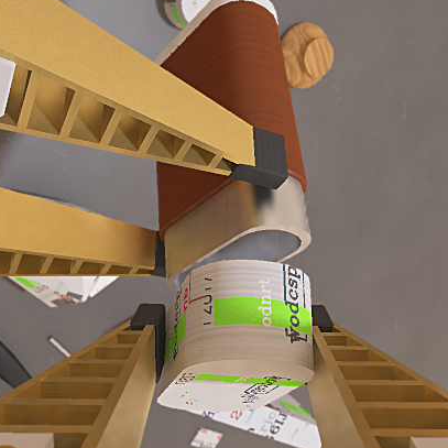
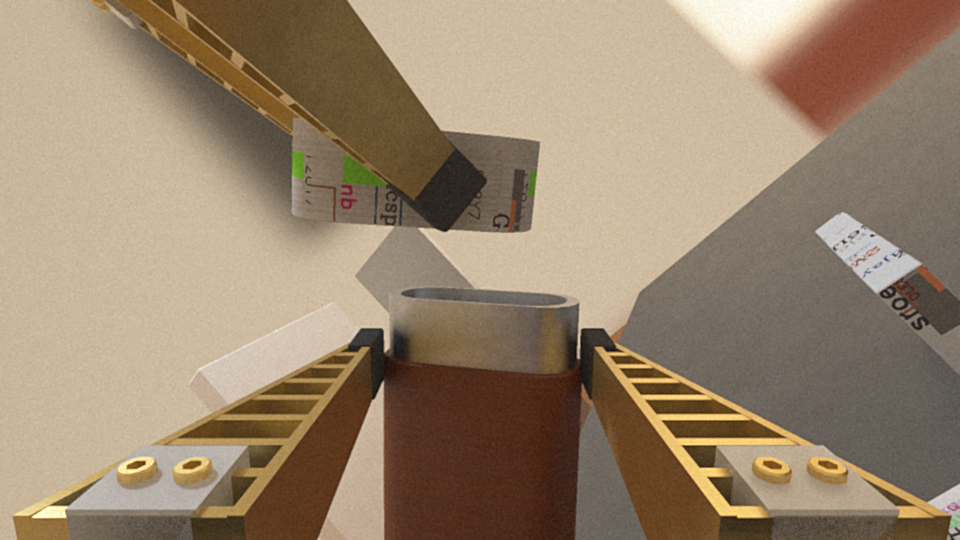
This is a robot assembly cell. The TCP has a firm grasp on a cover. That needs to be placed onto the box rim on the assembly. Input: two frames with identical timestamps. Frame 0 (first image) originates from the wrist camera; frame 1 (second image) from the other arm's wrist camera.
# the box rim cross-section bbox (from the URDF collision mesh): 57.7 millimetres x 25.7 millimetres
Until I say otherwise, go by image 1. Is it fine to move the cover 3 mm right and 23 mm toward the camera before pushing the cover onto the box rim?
No. That move goes the wrong way. Swing the cover's rear end 5.9° right, pivoting on its leading end. Roll it 24.9° clockwise, as seen from its rear end. Shift the cover 3 mm right and 23 mm away from the camera. Then slide it straight on.
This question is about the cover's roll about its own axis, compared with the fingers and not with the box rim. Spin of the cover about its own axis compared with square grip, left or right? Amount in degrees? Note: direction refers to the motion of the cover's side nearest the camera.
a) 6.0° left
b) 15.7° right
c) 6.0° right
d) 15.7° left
b
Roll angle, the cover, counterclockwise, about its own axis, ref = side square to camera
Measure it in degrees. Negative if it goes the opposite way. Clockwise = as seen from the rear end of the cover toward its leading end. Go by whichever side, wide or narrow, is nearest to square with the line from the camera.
-15.5
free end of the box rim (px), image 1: [235, 264]
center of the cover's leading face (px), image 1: [228, 304]
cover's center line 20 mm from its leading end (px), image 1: [228, 376]
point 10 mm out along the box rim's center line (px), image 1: [238, 292]
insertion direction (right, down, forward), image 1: [-0.09, -0.88, 0.47]
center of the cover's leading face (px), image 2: [415, 220]
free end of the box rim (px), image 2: [482, 295]
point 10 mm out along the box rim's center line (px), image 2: [483, 262]
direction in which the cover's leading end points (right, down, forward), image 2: [-0.09, 0.98, 0.20]
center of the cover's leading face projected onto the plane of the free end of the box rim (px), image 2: [414, 302]
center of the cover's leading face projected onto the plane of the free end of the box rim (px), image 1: [221, 232]
